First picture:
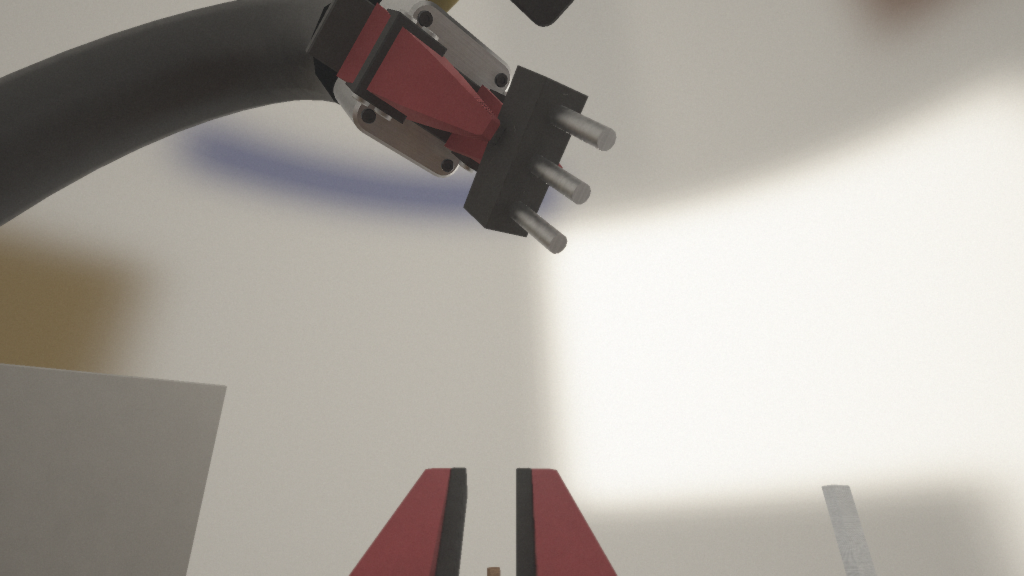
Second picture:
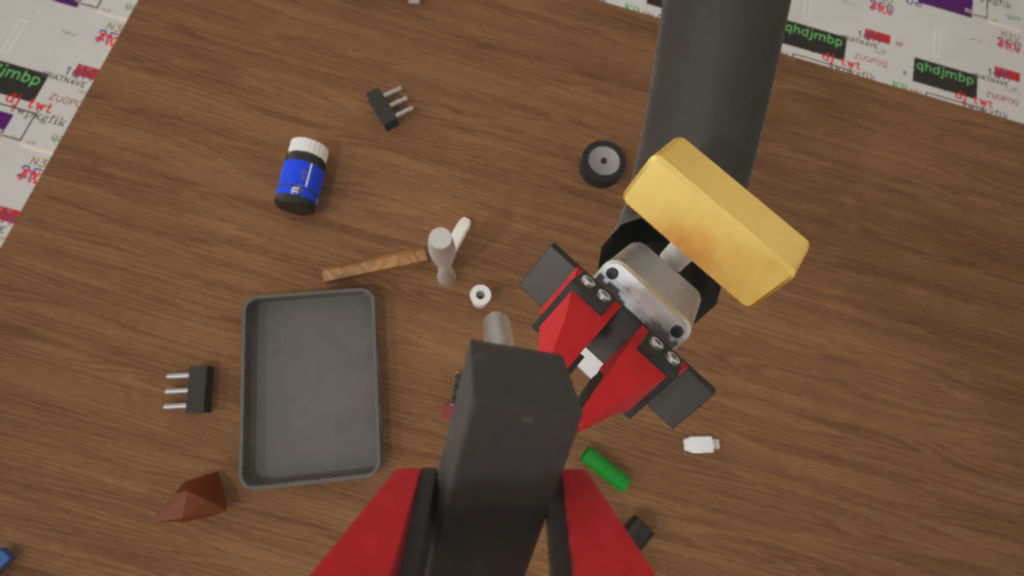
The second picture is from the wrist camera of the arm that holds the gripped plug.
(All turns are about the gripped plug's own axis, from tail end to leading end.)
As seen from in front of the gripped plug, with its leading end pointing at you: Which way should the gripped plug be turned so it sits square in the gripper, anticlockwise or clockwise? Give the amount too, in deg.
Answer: clockwise, 14°
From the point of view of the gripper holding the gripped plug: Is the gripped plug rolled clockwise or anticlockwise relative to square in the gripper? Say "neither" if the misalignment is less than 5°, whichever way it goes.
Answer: clockwise
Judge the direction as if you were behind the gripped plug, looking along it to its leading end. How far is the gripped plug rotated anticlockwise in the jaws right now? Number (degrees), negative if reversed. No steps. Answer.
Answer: -14
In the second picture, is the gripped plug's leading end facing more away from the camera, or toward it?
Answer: away
